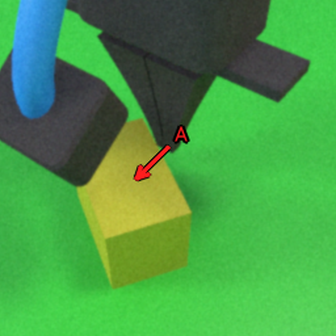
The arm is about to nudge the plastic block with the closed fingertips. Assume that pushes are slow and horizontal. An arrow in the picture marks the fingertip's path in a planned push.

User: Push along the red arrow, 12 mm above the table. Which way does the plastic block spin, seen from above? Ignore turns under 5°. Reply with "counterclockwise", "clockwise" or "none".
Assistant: counterclockwise
